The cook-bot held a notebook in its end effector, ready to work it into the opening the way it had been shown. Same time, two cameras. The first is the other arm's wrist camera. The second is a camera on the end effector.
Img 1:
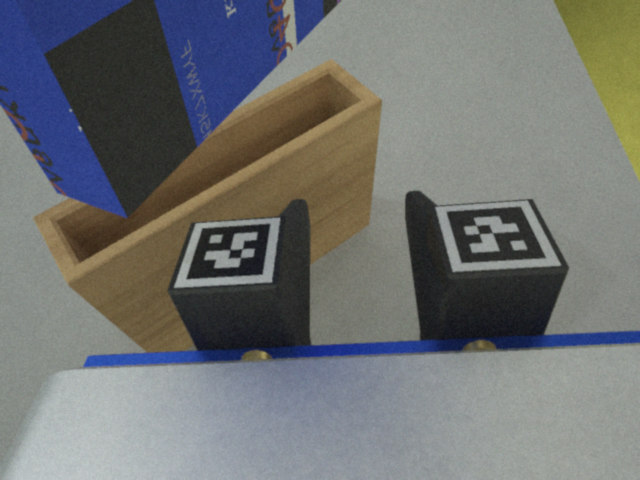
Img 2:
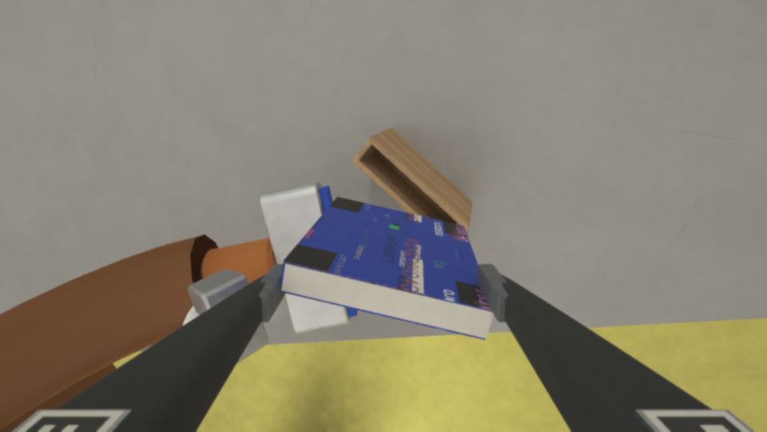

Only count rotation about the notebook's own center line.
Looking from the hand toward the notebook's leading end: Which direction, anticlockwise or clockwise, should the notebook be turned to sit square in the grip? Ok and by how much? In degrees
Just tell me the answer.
Anticlockwise, 12°

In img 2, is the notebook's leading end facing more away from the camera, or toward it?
Away

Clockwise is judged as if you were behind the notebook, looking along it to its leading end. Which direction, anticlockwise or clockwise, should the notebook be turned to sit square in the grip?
Anticlockwise
